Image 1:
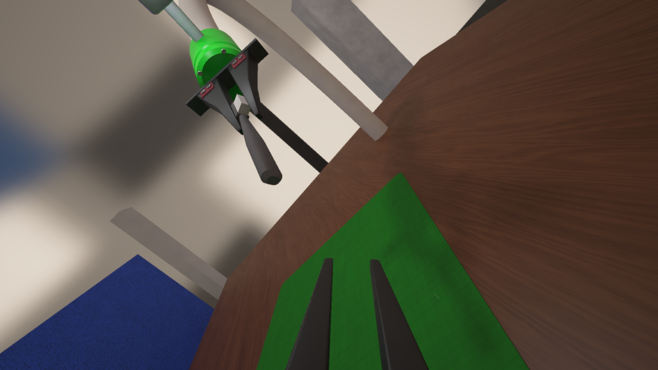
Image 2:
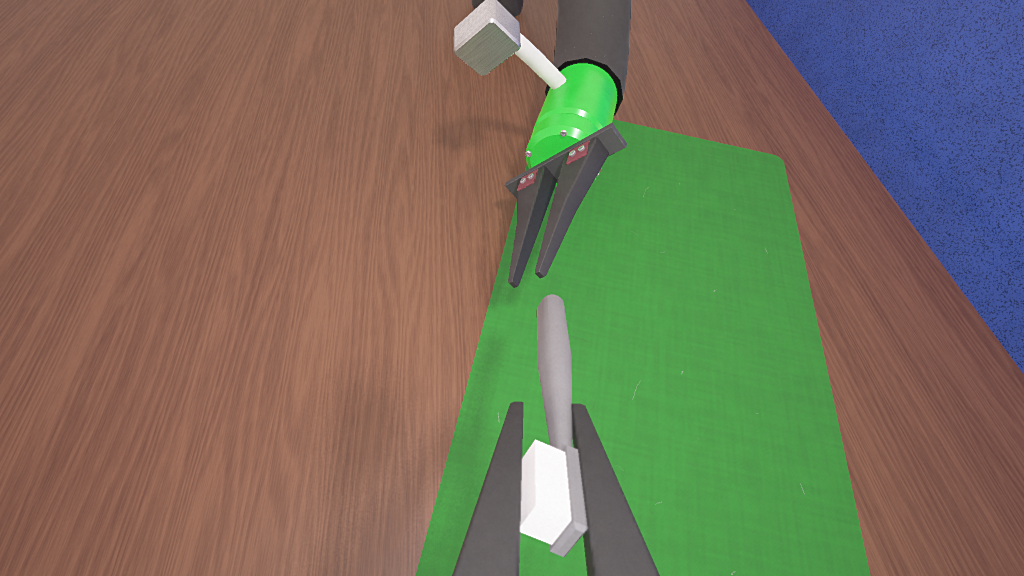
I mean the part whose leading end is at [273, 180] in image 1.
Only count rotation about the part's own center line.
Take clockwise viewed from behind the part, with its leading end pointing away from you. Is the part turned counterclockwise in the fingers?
no
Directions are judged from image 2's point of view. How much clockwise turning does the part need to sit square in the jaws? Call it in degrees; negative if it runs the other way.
-26.4
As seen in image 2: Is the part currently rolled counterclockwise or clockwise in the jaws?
clockwise
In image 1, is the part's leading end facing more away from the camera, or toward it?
toward
